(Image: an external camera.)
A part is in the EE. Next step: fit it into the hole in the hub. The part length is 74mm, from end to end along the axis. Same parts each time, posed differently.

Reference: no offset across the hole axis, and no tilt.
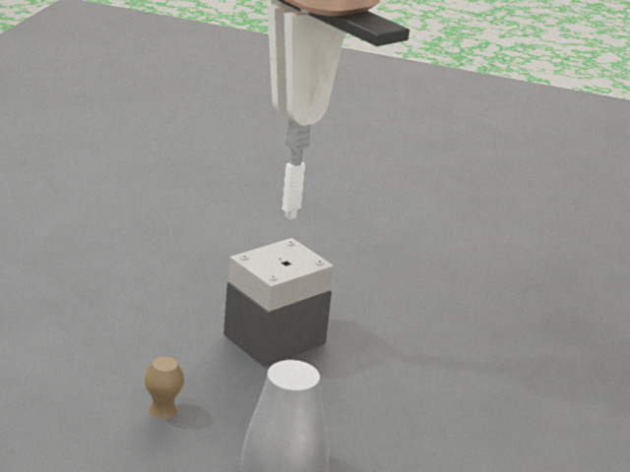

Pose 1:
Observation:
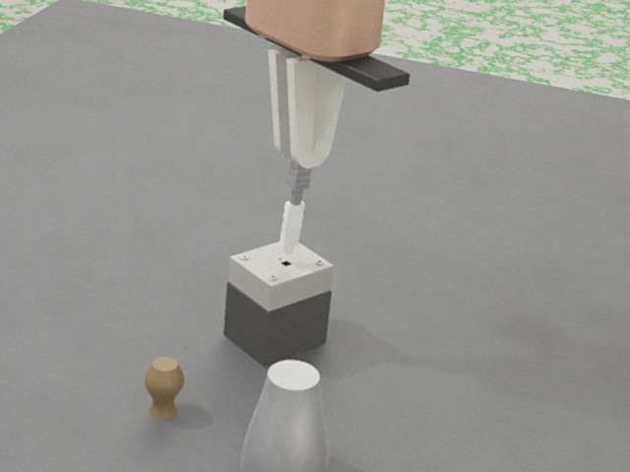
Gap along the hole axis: 7 mm

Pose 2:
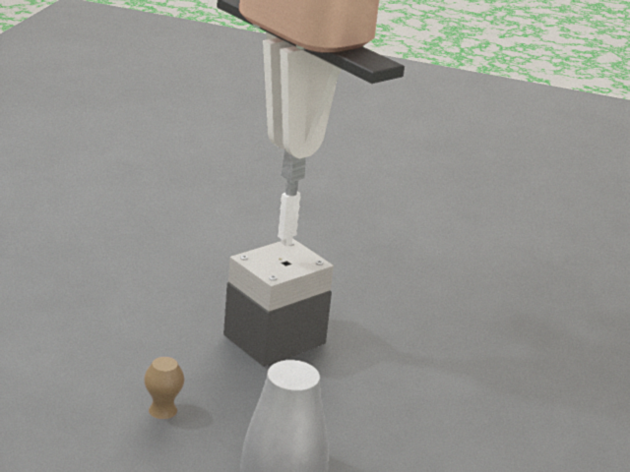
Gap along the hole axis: 12 mm

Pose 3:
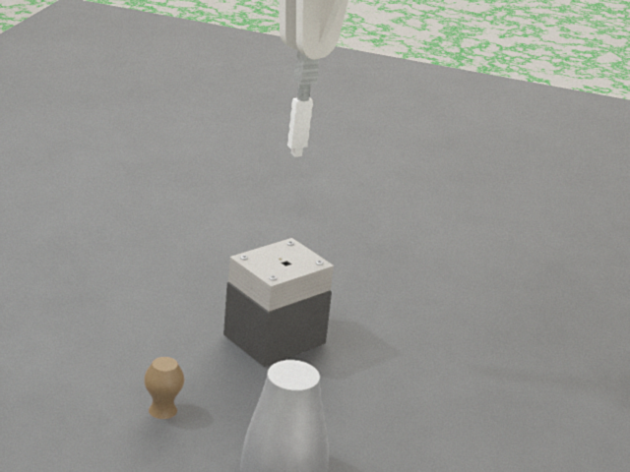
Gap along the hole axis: 66 mm

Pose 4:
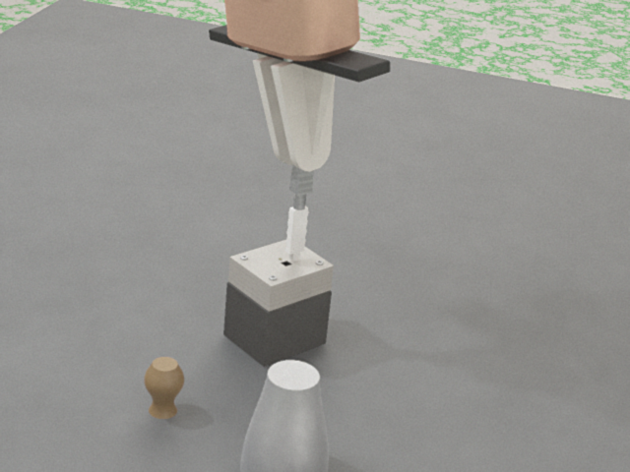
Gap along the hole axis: 1 mm

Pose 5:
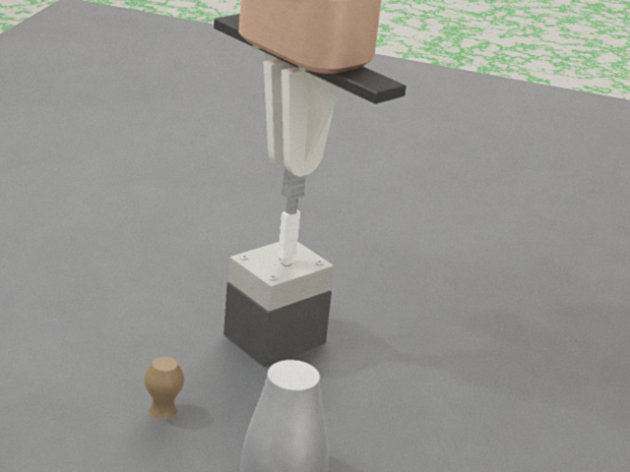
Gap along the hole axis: 0 mm

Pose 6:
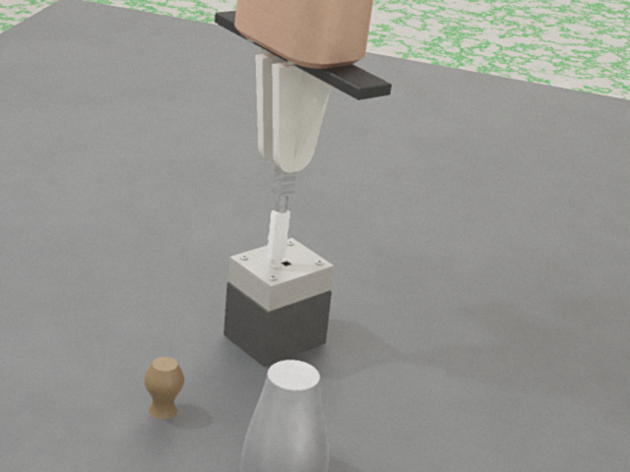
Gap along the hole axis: 1 mm

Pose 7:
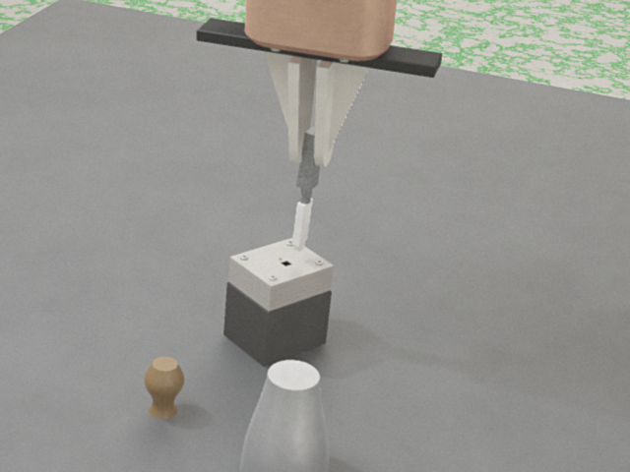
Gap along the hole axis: 7 mm
